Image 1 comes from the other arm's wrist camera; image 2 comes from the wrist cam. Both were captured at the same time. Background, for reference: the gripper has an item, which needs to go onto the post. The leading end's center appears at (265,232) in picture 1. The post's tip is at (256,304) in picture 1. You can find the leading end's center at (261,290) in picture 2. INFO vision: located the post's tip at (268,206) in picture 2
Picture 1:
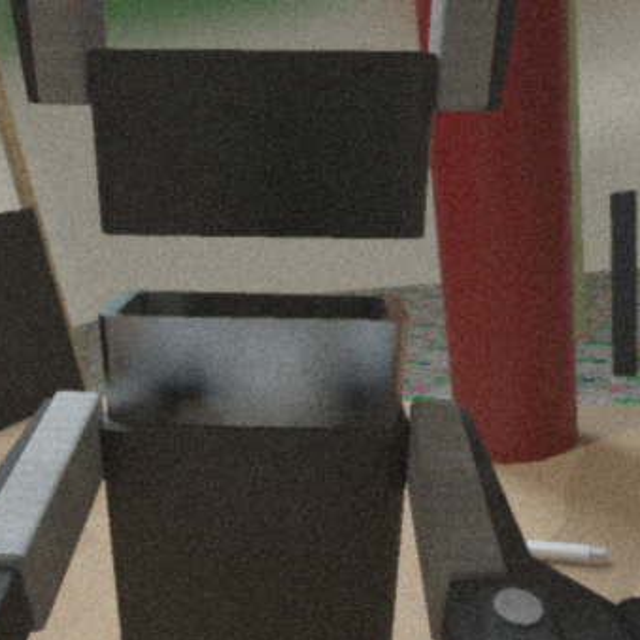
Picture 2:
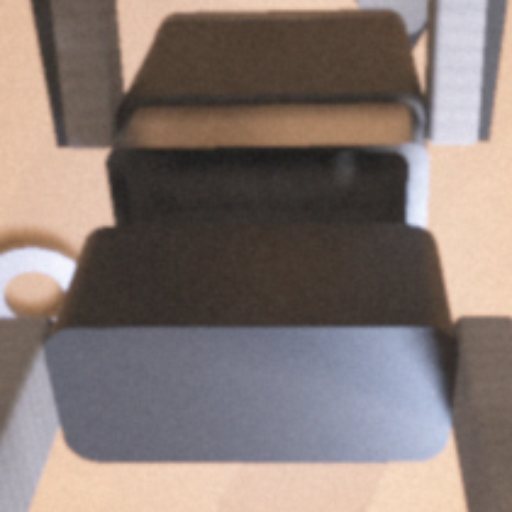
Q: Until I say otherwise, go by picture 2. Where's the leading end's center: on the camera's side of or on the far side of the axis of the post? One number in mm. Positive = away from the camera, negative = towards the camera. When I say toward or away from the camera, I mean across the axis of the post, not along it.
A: +7.7
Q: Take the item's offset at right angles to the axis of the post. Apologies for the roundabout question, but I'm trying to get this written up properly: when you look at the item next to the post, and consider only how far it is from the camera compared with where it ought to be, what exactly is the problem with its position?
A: It's too far from the camera
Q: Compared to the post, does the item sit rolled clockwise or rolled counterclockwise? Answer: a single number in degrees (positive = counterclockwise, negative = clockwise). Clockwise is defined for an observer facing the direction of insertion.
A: 0
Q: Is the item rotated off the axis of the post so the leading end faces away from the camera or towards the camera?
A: towards
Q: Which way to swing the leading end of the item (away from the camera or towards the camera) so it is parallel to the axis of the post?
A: away
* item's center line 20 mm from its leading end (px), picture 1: (264,80)
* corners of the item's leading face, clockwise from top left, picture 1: (94,235), (129,225), (410,229), (428,240)
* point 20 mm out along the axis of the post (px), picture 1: (255,152)
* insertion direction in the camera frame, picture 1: [-0.01, 0.91, 0.41]
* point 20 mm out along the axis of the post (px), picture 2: (260,280)
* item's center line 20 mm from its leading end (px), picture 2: (254,386)
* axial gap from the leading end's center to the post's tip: 9.0 mm
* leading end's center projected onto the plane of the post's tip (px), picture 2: (265,257)
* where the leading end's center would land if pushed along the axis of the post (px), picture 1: (265,293)
